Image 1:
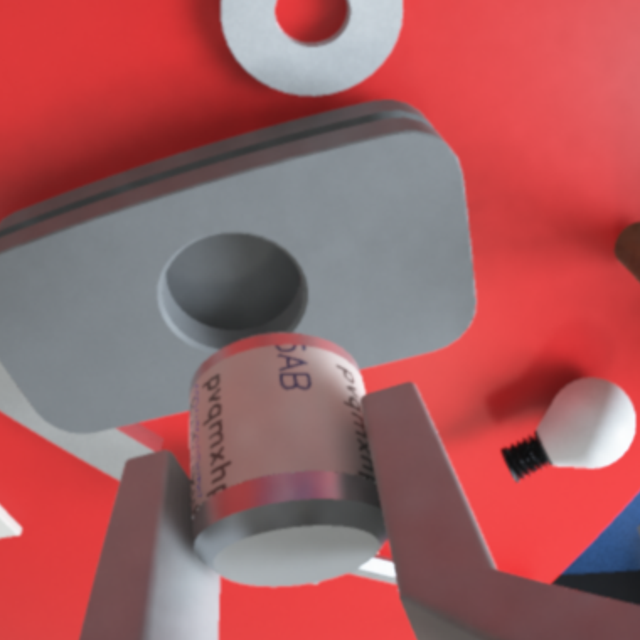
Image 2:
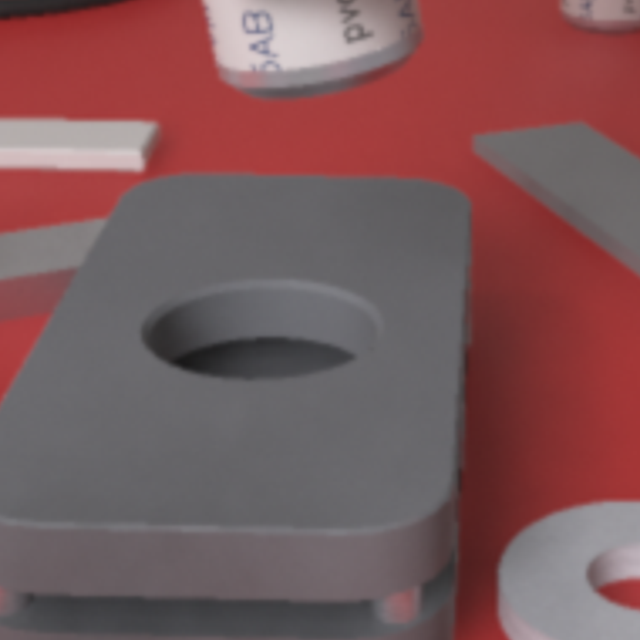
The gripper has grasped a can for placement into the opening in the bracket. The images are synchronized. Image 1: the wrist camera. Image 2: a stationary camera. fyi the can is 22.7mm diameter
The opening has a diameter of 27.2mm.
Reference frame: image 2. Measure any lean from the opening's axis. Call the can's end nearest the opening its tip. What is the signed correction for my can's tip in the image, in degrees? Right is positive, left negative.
-11°

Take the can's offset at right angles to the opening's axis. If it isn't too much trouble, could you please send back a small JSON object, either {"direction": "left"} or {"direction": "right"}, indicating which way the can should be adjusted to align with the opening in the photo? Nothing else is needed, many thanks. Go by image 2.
{"direction": "left"}

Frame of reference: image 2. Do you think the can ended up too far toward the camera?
Yes

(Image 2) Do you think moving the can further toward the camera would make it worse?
Yes
